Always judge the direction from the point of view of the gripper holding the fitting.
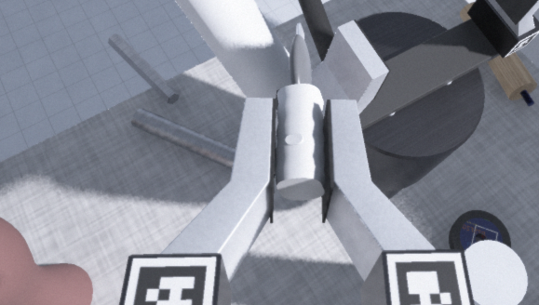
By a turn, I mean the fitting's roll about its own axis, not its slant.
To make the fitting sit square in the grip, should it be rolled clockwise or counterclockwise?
clockwise

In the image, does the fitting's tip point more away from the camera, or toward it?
away
